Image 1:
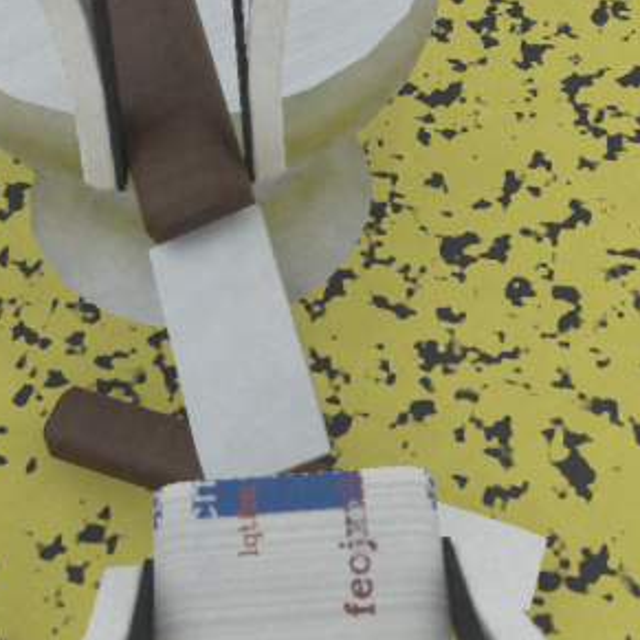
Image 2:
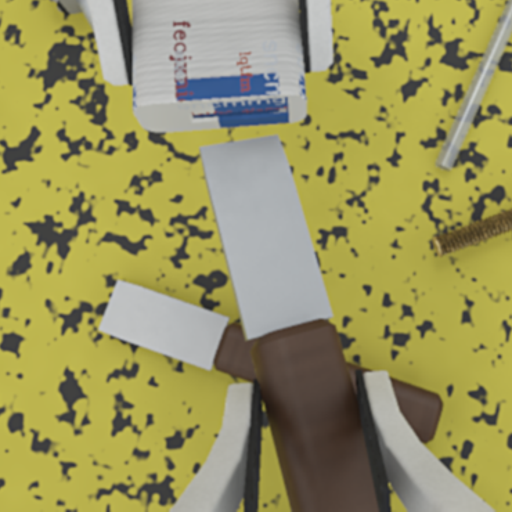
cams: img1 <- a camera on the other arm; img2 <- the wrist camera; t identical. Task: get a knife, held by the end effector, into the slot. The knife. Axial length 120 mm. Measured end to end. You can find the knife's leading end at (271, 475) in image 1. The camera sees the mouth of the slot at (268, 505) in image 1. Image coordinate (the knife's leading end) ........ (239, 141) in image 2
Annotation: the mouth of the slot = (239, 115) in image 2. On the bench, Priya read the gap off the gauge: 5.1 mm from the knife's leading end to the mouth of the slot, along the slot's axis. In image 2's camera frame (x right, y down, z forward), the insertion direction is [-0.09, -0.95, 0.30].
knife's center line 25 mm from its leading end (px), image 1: (229, 319)
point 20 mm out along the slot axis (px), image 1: (261, 369)
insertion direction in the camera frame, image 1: [0.07, 0.83, -0.55]
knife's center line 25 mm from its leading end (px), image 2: (269, 251)
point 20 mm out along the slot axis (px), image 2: (244, 205)
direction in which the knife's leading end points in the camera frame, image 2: [-0.28, -0.91, 0.29]
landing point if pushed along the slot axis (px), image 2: (237, 119)
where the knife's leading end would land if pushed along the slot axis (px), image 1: (273, 511)
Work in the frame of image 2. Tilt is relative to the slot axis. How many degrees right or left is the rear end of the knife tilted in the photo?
11° right.
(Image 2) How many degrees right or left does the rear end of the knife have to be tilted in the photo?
11° left.
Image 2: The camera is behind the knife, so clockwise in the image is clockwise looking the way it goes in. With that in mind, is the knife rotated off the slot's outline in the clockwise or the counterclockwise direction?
It's rotated off in the clockwise direction.
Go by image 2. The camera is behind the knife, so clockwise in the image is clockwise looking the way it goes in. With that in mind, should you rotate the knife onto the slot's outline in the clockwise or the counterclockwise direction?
Rotate it in the counterclockwise direction.
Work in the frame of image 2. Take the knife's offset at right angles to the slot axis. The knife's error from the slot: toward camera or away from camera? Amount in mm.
Away from camera, 2.5 mm.
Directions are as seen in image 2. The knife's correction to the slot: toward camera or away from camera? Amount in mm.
Toward camera, 2.5 mm.
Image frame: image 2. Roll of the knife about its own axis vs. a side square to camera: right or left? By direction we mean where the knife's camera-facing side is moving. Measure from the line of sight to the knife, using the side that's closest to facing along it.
right
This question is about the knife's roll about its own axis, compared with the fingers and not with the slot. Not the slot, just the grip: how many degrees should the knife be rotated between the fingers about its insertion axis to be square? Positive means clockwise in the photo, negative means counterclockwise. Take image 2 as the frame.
-19°
